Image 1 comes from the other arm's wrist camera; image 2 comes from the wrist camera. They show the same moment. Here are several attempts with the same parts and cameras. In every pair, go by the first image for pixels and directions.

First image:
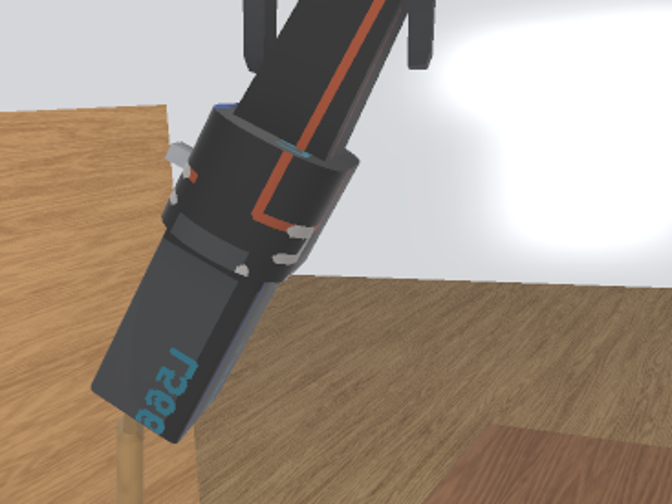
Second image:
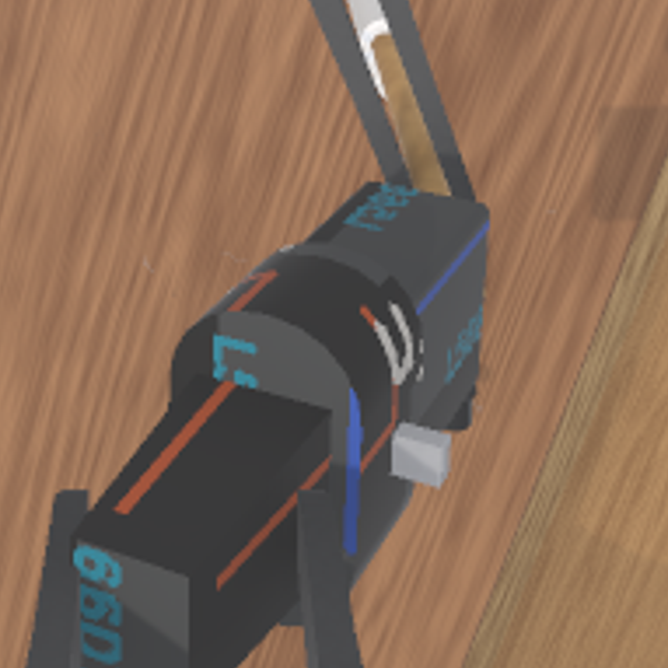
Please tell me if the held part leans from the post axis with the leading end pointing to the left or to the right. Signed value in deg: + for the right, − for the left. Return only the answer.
-24
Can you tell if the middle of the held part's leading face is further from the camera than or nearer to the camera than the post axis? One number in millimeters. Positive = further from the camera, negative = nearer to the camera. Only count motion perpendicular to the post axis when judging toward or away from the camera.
-3
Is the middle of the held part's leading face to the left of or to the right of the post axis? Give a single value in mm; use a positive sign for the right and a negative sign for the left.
3
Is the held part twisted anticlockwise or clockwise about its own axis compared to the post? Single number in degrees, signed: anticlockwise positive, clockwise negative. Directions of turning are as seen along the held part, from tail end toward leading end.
-21
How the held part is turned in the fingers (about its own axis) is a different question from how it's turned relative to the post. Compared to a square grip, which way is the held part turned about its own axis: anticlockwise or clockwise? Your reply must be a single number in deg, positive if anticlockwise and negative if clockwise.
-1
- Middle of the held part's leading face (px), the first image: (157, 391)
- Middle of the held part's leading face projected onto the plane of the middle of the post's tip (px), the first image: (157, 432)
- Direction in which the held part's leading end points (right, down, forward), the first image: [-0.40, 0.86, 0.31]
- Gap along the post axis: 5 mm

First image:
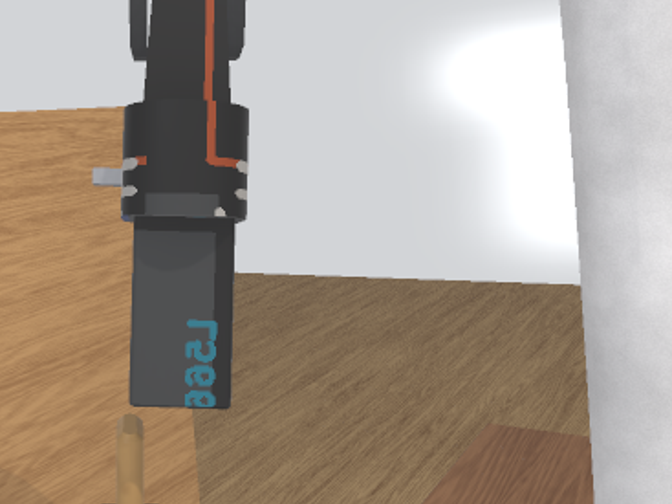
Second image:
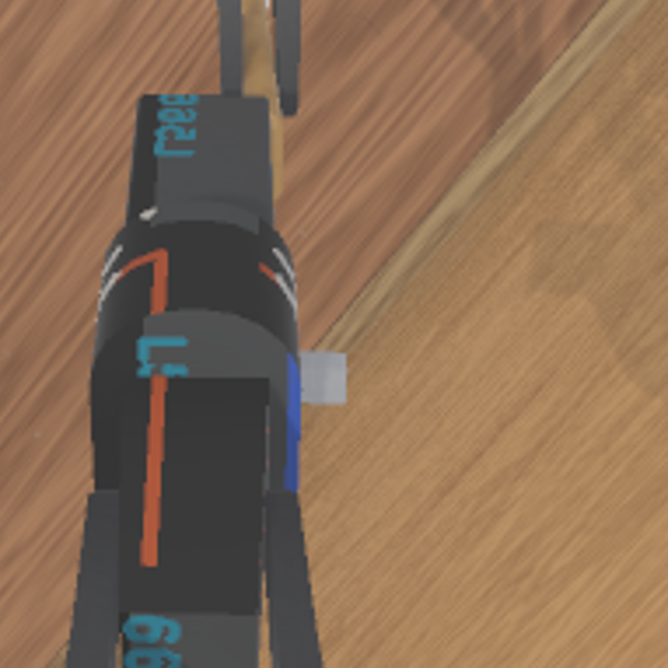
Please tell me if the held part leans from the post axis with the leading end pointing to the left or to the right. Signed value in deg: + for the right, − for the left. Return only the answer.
-1
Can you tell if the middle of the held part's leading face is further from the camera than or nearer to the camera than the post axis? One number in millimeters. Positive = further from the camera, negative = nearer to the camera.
0
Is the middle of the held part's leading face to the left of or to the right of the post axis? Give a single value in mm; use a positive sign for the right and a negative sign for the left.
6
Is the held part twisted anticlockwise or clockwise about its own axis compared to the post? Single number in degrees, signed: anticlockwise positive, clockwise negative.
-1
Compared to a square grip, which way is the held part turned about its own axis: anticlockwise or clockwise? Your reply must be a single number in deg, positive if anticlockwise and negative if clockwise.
0
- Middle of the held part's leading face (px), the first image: (176, 395)
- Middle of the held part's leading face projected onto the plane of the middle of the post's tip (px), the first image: (176, 424)
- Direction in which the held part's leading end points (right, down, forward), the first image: [-0.03, 1.00, -0.04]
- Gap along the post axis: 4 mm

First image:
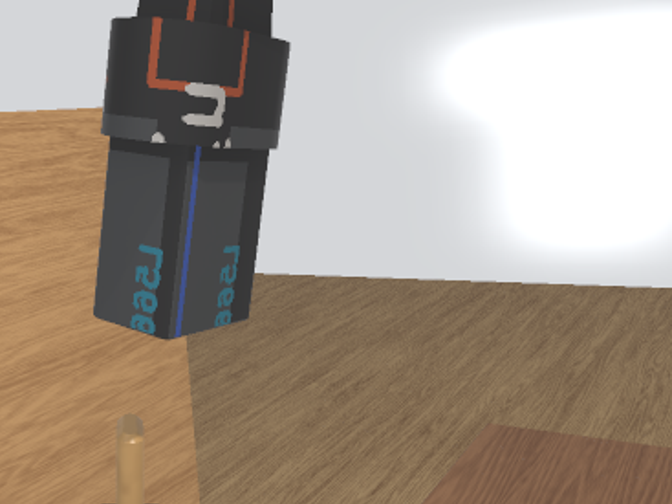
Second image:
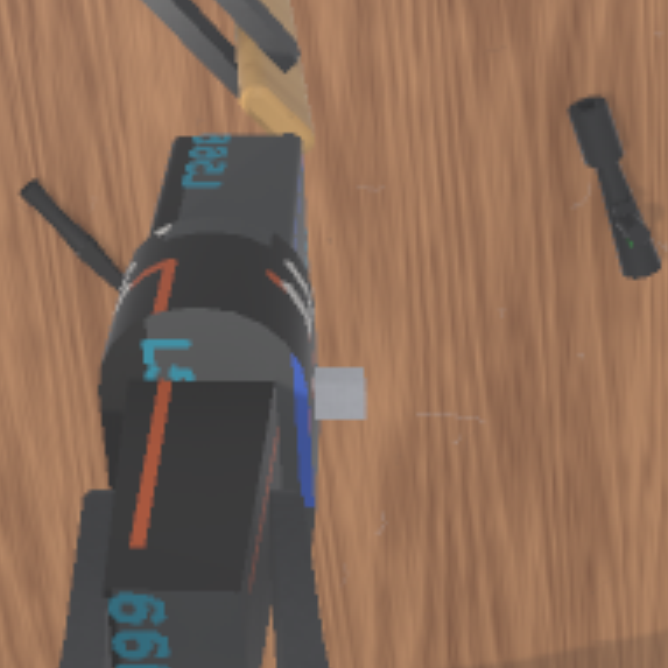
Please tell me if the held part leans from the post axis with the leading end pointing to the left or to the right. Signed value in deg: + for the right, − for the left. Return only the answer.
-6
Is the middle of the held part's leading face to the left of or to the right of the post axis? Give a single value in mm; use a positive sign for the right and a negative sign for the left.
5
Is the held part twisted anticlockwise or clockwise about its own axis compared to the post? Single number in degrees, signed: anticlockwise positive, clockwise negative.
-40
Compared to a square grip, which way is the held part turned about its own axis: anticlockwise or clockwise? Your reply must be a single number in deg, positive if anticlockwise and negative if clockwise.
4
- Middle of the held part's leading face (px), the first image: (172, 318)
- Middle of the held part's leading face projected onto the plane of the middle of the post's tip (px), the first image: (172, 423)
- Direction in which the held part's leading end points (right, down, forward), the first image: [-0.10, 0.98, 0.15]
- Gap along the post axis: 13 mm

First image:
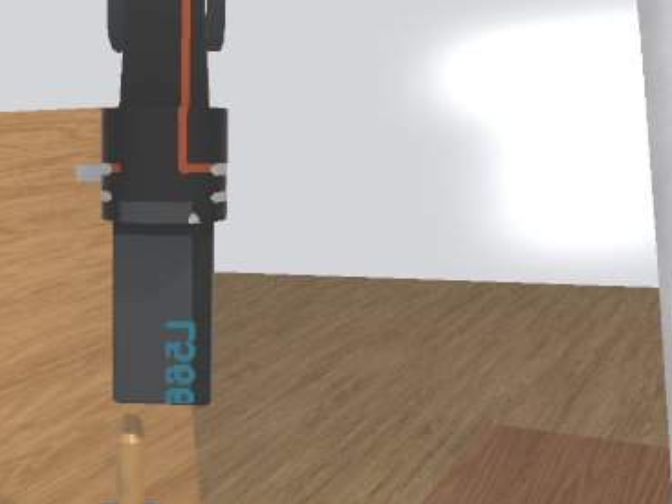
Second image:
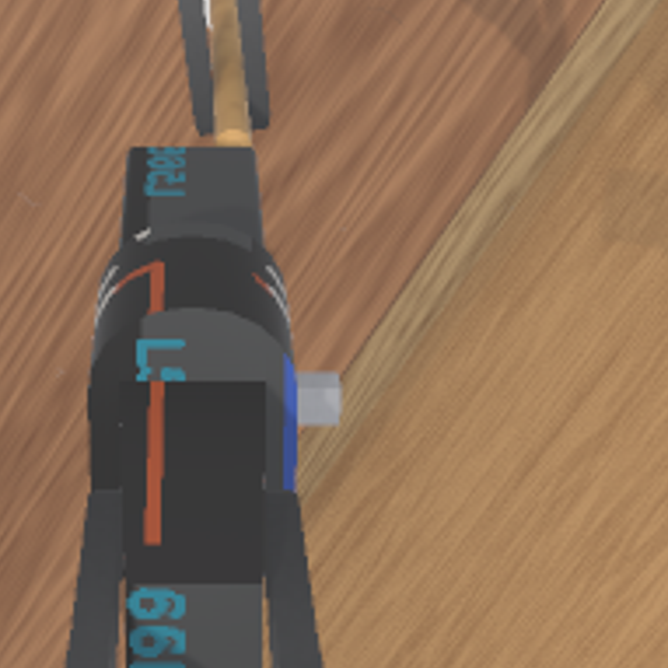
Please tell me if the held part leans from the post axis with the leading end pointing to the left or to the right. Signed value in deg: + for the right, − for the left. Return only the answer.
0
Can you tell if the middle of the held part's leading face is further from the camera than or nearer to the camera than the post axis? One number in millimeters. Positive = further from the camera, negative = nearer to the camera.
3
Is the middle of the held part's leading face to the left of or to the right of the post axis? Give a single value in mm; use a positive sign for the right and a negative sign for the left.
5
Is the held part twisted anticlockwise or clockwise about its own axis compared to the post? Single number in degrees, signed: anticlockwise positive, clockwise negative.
-6
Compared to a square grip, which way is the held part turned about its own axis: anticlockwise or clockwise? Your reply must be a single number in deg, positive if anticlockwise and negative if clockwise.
0
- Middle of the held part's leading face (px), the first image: (166, 383)
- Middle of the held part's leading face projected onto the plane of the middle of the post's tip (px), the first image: (165, 415)
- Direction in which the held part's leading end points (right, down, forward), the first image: [0.00, 0.99, 0.10]
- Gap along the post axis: 4 mm
